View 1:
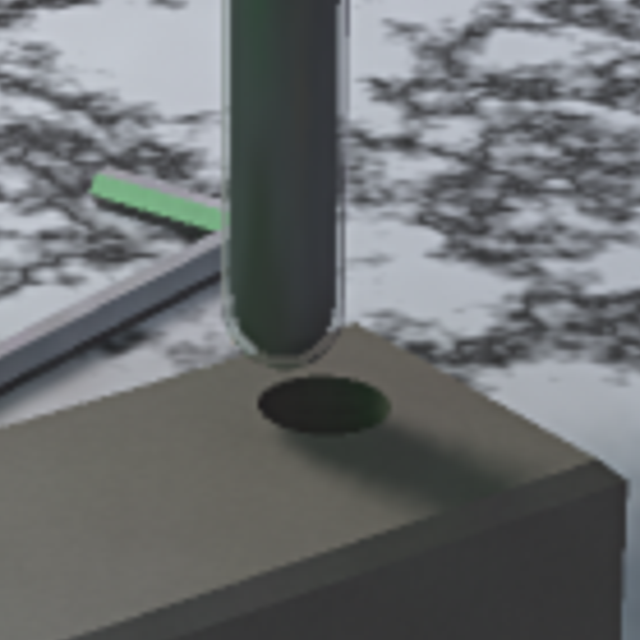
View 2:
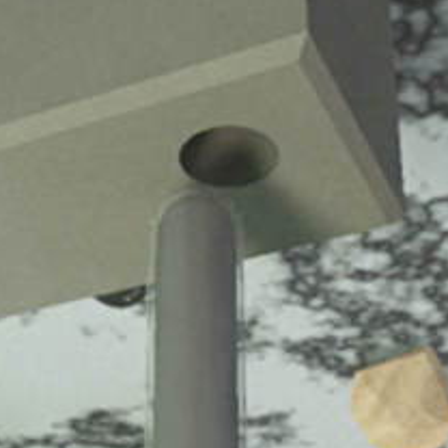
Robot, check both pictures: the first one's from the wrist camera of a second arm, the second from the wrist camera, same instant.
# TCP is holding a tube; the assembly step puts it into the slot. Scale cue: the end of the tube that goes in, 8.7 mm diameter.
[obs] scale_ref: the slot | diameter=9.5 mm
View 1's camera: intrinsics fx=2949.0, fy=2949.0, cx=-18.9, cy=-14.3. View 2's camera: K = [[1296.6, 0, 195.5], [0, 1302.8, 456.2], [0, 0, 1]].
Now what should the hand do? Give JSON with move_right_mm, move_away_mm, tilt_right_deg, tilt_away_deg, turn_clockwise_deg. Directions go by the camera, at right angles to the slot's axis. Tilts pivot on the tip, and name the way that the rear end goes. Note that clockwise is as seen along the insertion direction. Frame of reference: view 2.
{"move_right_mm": 3.1, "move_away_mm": -0.4, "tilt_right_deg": 0, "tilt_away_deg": 0, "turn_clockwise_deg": 0}
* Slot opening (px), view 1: (324, 404)
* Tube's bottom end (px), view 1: (283, 362)
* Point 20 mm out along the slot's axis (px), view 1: (326, 144)
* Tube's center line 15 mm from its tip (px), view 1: (284, 166)
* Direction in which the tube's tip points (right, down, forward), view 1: [0.03, 0.95, 0.31]
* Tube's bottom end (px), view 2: (196, 193)
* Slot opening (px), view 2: (228, 157)
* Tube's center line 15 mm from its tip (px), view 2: (196, 336)
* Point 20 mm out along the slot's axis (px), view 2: (231, 346)
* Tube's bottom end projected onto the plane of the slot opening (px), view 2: (196, 160)
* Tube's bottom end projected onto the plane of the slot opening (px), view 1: (283, 410)

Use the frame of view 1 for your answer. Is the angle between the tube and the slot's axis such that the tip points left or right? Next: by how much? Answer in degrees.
0 deg

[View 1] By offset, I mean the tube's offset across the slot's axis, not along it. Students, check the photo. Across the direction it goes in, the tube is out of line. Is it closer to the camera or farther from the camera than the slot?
Closer

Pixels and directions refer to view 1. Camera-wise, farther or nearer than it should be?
Nearer
